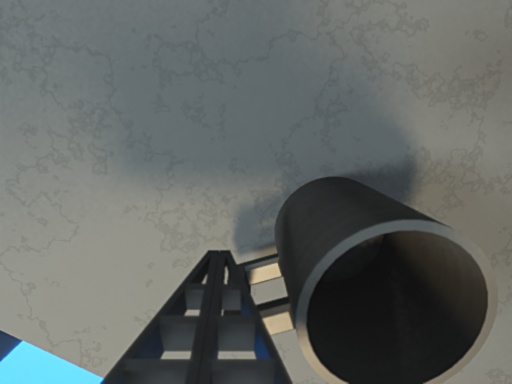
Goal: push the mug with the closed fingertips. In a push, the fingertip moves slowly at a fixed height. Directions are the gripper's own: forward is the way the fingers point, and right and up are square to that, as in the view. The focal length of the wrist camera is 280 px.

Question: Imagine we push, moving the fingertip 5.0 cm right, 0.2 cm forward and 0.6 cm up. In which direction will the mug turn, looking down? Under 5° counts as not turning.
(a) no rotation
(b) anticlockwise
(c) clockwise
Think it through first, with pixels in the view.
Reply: The push goes from (219, 254) to (345, 241).
In the view, it goes mostly right.
The center of mass is at (338, 260). Projected to the push's height, it's at (356, 287).
The push's line passes above the center of mass.
Pushing right, above the center of mass, turns it clockwise.
Answer: c
